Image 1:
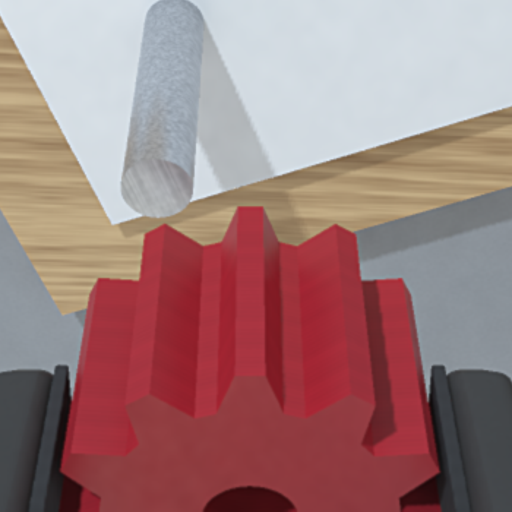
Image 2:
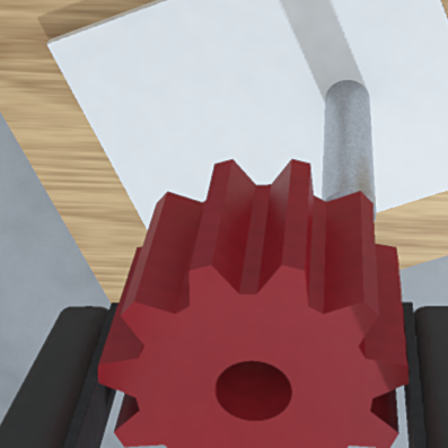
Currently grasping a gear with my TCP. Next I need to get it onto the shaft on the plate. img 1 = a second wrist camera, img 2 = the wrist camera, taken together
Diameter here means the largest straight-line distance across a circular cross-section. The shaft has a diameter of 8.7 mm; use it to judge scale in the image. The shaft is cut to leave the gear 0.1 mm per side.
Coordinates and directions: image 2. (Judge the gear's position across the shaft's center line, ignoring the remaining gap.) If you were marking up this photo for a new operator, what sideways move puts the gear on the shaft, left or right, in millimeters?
Right, 11.4 mm
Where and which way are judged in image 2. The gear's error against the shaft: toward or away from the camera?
Toward
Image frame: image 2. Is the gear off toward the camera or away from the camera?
toward the camera
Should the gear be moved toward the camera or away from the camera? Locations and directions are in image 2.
away from the camera
